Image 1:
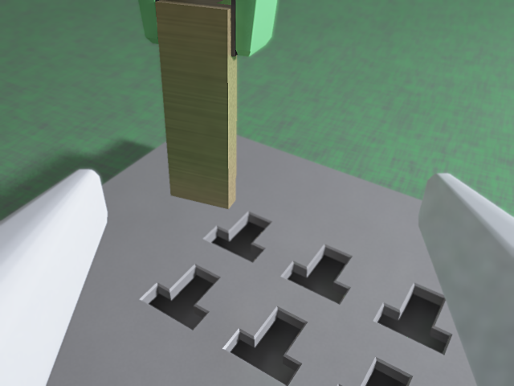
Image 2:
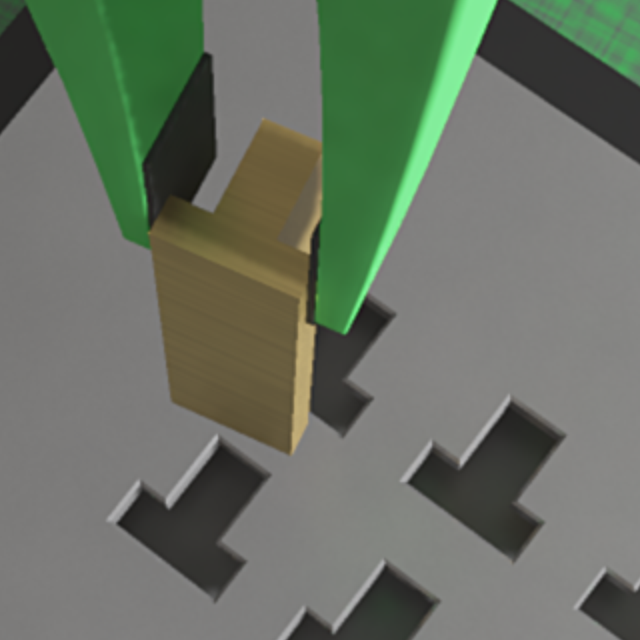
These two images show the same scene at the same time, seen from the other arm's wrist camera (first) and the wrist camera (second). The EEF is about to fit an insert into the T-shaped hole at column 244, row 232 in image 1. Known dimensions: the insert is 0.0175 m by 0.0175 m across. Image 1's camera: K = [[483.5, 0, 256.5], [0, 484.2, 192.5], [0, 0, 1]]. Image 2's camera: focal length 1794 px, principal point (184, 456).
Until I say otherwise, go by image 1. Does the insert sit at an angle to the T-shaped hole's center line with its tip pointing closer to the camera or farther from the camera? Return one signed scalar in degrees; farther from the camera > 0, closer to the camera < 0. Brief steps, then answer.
Tip at (212, 186)
30 mm back along its center line: (210, 85)
If it were straight, that would be at (205, 91)
The difference has a component of 6.4 px farther from the camera
At about 1.82 px/mm, that's 6.4 / 1.82 = 3.5 mm
Its upper end leans asin(3.5 / 30) = 7° that way, so its tip points closer to the camera
So: -7
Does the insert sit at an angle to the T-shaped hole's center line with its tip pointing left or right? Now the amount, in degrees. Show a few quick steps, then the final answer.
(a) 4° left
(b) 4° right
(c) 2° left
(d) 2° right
Tip at (212, 186)
30 mm back along its center line: (210, 85)
If it were straight, that would be at (205, 91)
The difference has a component of 4.3 px right
At about 4.0 px/mm, that's 4.3 / 4.0 = 1.1 mm
Its upper end leans asin(1.1 / 30) = 2° that way, so its tip points left
So: c
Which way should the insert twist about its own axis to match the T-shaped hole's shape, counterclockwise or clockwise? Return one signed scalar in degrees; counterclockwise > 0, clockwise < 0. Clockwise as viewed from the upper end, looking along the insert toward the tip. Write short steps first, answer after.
Across its tip, its midline runs from (185, 180) to (240, 193)
Matched to the T-shaped hole, that would run from (189, 178) to (237, 196)
So it's rolled about 12° counterclockwise
So: -12
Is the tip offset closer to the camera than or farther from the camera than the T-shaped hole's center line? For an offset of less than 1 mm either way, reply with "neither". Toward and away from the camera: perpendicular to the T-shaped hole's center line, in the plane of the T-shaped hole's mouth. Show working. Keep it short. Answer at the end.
Image 1: tip at (212, 186), T-shaped hole at (244, 232)
Image 2: tip at (259, 372), T-shaped hole at (328, 346)
Let g be the gap along the axis, d the offset away from image 1's camera, and s the offset to the right in image 1
s ≈ -9.2 mm
In image 1 it looks 13.3 mm out along the axis: 0.73 g + 0.69 d + 0.03 s = 13.3
In image 2 it looks -3.5 mm out along the axis: 0.27 g + 0.96 d + 0.01 s = -3.5
Solving: g = 29.9 mm, d = -12.0 mm
So: Closer
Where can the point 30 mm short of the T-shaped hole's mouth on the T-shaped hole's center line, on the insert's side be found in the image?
(242, 161)
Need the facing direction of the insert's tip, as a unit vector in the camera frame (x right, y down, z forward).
[-0.03, 0.85, 0.53]
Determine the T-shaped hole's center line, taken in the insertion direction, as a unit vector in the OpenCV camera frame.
[0.00, 0.78, 0.63]
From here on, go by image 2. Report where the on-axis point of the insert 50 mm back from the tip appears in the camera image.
(259, 201)
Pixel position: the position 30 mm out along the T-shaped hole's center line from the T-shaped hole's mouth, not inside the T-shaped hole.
(329, 286)
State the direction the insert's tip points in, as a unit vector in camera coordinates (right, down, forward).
[0.04, 0.32, 0.95]
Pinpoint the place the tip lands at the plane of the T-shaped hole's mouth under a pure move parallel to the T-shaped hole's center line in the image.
(266, 423)
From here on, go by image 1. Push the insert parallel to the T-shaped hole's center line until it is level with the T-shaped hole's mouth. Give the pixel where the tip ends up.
(217, 259)
